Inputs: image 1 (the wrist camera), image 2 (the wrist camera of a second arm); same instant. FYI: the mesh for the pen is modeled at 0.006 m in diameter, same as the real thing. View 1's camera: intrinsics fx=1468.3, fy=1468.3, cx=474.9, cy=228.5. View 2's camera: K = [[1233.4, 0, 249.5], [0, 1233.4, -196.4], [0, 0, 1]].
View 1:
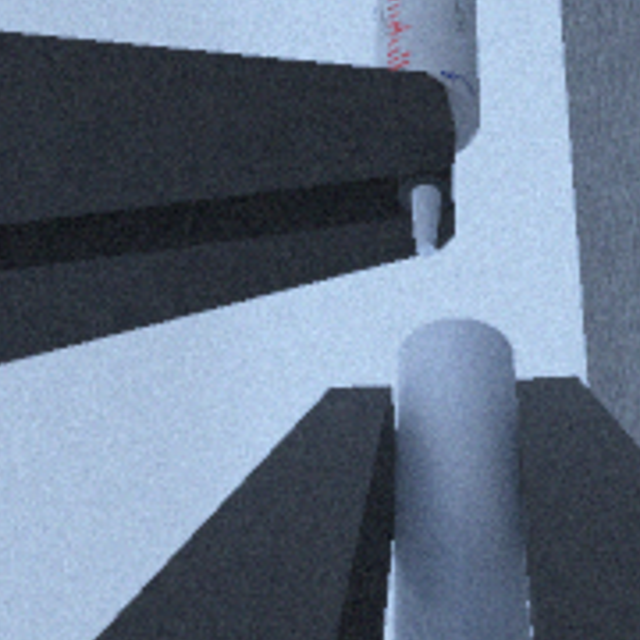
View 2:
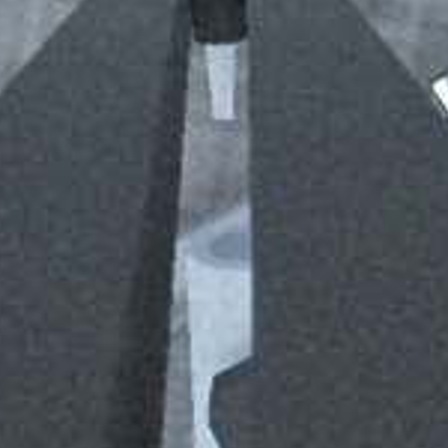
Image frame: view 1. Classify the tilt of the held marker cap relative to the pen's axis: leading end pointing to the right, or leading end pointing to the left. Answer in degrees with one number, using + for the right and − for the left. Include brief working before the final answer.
Leading end at (455, 355)
20 mm back along its center line: (459, 543)
If it were straight, that would be at (459, 543)
The difference has a component of 0.0 px to the right
At about 12.77 px/mm, that's 0.0 / 12.77 = 0.0 mm
Its back end leans asin(0.0 / 20) = 0° that way
Final answer: 0
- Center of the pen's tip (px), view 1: (425, 250)
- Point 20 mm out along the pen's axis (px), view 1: (425, 409)
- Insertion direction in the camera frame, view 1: [-0.02, -0.67, 0.74]
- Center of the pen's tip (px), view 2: (223, 116)
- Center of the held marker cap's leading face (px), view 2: (237, 245)
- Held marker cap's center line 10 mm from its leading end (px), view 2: (240, 338)
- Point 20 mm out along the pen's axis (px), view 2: (231, 310)
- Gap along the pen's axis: 14.5 mm
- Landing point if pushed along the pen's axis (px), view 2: (231, 106)
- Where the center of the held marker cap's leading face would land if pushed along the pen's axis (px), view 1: (453, 244)

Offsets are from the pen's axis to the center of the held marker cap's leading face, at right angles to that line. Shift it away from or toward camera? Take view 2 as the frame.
Toward

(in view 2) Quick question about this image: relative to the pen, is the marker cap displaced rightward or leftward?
It's displaced rightward.
